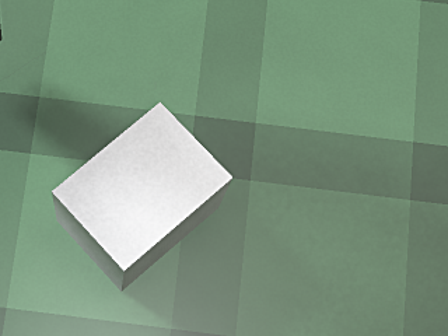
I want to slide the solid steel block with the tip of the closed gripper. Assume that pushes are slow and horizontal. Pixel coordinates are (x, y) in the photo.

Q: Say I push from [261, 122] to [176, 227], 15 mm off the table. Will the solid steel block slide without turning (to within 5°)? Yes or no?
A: No
